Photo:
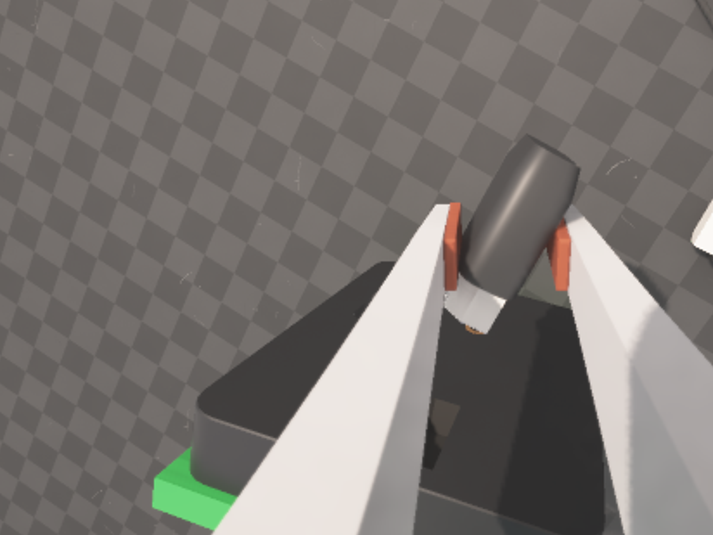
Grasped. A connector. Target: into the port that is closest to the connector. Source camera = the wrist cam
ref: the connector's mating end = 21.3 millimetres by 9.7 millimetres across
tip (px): [465, 301]
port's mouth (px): [425, 427]
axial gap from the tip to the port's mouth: 26.8 mm
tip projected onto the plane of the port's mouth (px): [442, 410]
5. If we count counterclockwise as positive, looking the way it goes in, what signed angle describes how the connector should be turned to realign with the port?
-13.0°
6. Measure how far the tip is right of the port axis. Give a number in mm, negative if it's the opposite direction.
2.9
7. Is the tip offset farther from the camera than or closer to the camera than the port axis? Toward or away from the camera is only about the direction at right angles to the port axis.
farther
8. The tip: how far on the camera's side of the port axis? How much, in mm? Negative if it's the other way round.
-7.0
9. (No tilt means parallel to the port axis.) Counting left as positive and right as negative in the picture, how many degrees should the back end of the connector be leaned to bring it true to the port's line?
16.9°
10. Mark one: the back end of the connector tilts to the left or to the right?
right
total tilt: 16.9°
